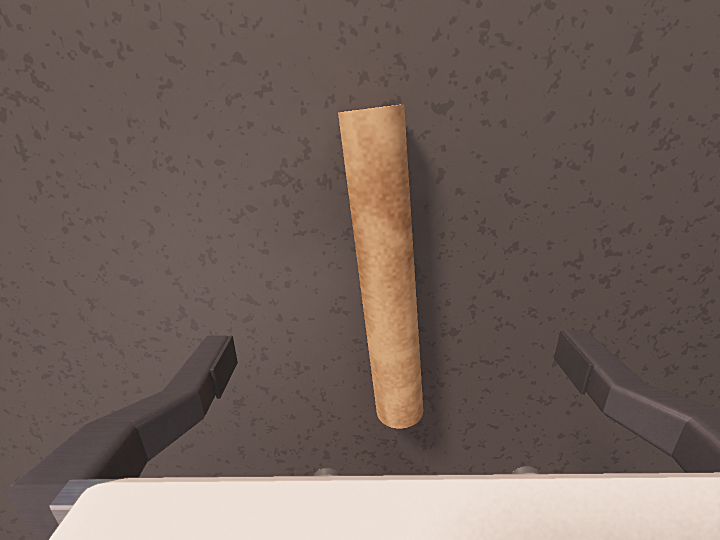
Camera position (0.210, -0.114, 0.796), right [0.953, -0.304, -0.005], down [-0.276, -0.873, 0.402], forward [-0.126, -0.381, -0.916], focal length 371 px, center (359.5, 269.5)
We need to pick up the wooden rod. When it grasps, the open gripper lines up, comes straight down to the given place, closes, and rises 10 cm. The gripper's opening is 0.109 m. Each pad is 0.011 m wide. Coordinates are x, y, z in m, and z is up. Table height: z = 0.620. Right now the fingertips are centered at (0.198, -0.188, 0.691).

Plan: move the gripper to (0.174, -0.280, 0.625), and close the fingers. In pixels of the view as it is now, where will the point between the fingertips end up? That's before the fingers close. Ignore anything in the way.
(388, 412)

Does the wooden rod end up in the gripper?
No.
